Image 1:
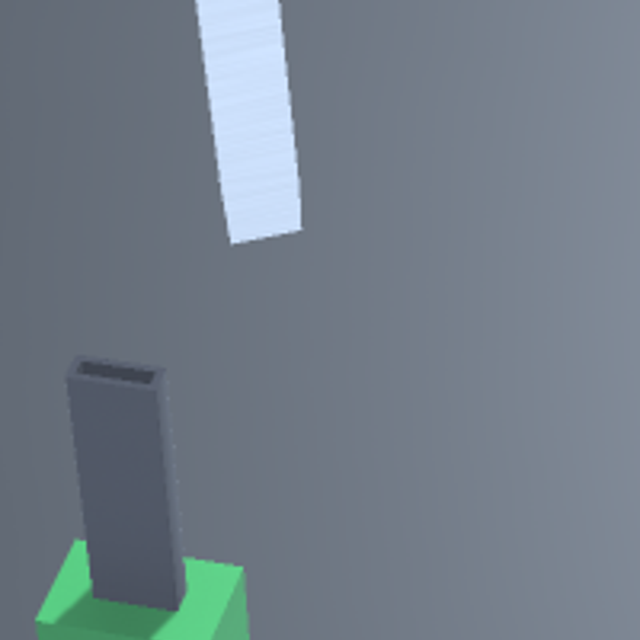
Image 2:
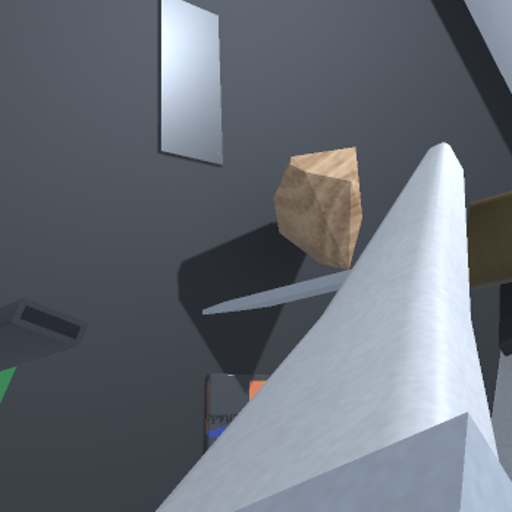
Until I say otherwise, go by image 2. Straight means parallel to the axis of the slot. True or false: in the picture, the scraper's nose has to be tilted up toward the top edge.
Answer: False
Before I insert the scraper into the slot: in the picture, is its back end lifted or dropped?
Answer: Dropped
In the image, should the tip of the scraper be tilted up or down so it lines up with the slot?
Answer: down
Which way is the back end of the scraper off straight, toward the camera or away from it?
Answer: Toward the camera, by 3°.
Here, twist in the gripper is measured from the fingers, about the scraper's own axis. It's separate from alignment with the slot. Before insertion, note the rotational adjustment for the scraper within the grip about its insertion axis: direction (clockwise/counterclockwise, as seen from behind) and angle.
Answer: Counterclockwise, 32°
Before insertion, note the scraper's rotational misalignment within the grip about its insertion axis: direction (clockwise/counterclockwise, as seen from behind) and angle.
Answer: Clockwise, 32°
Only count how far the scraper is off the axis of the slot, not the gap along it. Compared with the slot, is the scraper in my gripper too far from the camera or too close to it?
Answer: It's too far from the camera.
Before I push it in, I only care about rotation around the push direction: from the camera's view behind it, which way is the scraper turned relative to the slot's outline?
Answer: Counterclockwise
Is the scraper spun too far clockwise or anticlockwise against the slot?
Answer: anticlockwise
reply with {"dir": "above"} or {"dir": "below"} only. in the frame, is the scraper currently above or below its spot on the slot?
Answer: {"dir": "below"}
